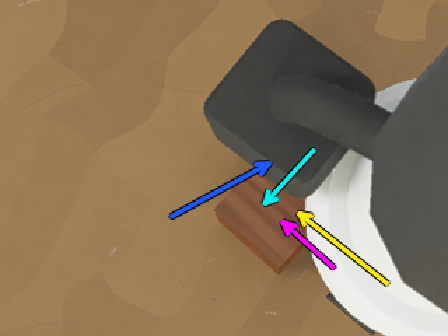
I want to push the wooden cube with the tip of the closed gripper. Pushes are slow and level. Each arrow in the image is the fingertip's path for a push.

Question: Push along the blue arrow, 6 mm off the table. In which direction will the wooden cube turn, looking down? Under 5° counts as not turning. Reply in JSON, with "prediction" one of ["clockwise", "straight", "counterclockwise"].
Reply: {"prediction": "clockwise"}
